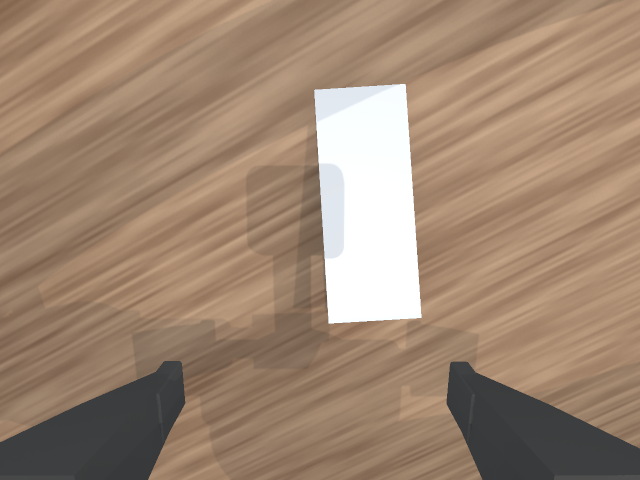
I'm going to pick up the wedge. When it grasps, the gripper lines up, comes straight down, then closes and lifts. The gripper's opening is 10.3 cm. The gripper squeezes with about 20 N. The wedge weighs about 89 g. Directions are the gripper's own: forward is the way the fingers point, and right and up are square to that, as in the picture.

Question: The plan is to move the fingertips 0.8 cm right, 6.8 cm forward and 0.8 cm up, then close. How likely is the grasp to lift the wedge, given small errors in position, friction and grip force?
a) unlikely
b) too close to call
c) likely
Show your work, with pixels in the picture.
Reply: Open fingertips: (241, 297) and (419, 298)
Their height above the table: 0.9 cm
Way in: clear.
The fingers overlap it by 2.2 cm from their tips.
Width at the pads: 4.8 cm
Once gripped, the pads press on it head-on.
Weight: about 89 g
Center of mass: (366, 231), 4.0 cm horizontally from the middle of where it's gripped
The pads can hold that.
Answer: c
